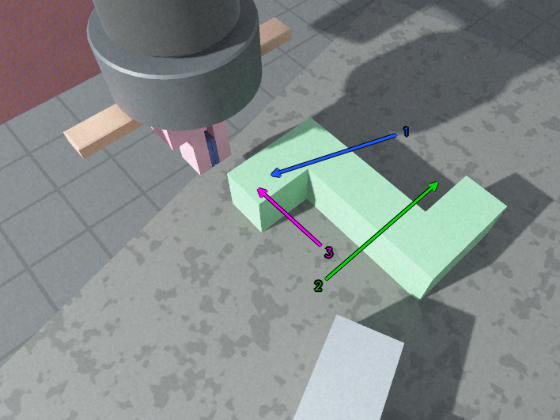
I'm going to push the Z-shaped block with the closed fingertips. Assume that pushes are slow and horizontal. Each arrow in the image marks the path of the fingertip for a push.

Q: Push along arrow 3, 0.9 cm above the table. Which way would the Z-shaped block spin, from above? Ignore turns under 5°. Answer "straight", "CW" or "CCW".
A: CW
